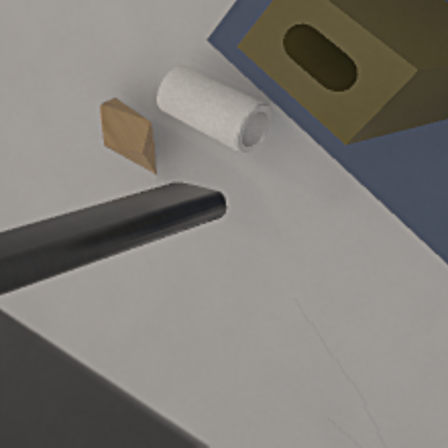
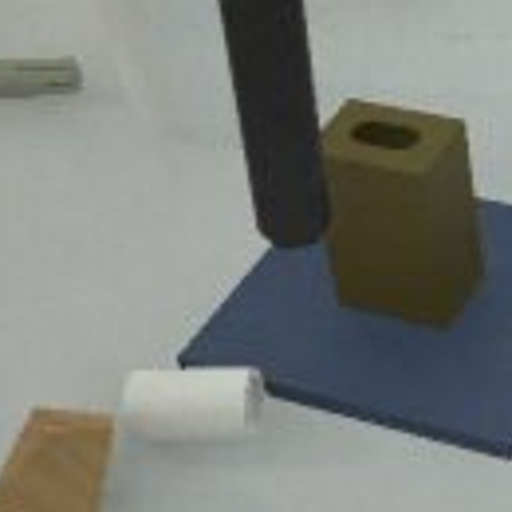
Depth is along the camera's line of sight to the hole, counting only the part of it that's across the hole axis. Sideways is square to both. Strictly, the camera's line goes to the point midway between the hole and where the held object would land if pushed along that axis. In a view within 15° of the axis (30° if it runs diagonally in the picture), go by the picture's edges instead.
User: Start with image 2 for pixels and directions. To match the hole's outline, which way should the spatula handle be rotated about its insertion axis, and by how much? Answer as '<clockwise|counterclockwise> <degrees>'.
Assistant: clockwise 38
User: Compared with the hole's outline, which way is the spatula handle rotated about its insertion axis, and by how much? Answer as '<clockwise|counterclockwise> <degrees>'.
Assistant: counterclockwise 38
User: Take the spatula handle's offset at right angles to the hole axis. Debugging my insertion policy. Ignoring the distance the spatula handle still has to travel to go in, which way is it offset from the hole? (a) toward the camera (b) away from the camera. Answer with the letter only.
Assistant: a
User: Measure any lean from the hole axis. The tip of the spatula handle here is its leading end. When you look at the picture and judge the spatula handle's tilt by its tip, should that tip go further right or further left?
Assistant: The tip should go further right.
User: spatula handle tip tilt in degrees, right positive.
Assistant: -4
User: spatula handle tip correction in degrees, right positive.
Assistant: 4
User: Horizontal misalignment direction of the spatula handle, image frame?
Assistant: left
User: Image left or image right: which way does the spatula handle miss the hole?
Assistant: Image left
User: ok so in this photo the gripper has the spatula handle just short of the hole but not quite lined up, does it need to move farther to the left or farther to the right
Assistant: farther to the right
